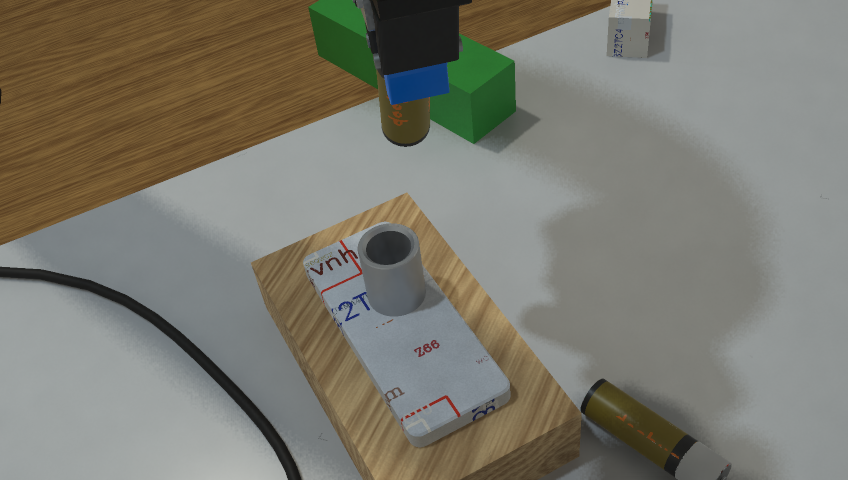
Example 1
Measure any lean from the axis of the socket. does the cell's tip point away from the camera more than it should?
yes

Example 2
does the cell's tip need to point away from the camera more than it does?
no

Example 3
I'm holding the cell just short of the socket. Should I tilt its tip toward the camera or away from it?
Toward the camera.

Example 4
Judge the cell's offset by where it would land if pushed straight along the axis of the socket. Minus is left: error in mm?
14 mm
